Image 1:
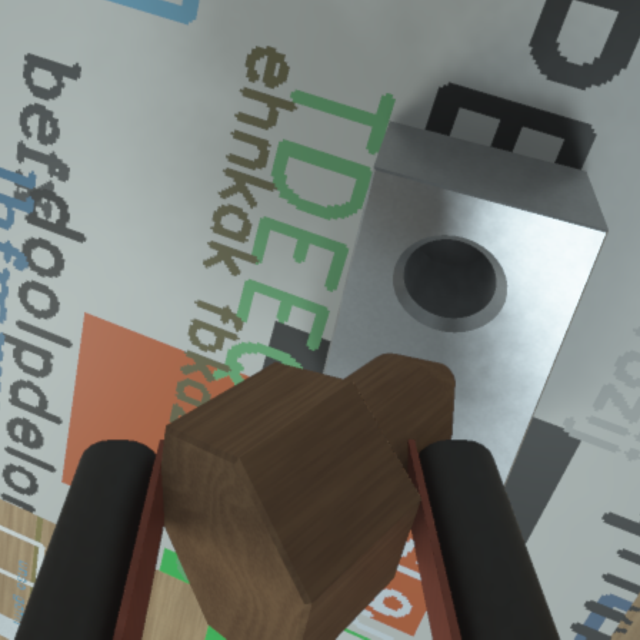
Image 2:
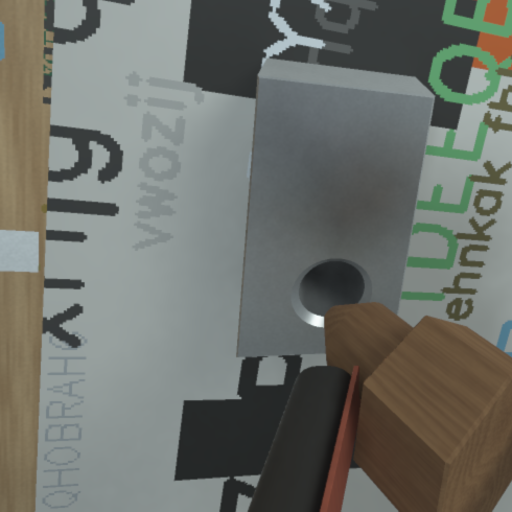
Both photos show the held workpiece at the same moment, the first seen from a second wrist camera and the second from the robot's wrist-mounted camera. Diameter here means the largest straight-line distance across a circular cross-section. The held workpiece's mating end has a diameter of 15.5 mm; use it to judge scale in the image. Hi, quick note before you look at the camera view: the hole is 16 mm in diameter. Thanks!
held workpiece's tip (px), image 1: (443, 376)
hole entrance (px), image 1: (448, 284)
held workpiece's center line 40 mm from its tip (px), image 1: (245, 530)
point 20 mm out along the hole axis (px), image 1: (443, 360)
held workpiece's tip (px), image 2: (332, 315)
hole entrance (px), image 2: (332, 293)
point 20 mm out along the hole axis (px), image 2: (336, 351)
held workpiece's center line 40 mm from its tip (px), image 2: (477, 441)
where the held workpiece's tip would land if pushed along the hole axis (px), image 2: (330, 272)
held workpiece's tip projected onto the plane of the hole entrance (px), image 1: (447, 314)

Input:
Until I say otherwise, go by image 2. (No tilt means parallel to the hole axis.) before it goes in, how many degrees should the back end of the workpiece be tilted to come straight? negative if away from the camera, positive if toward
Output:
+3.0°

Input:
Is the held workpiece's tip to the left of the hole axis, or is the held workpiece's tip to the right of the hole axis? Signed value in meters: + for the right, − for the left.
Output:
-0.0002

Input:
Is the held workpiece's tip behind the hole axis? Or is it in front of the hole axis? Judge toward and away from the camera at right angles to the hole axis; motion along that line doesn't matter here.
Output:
in front

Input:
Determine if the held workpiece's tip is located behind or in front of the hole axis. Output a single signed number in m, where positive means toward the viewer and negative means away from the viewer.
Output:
+0.0060

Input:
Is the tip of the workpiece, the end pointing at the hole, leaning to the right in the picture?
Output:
No
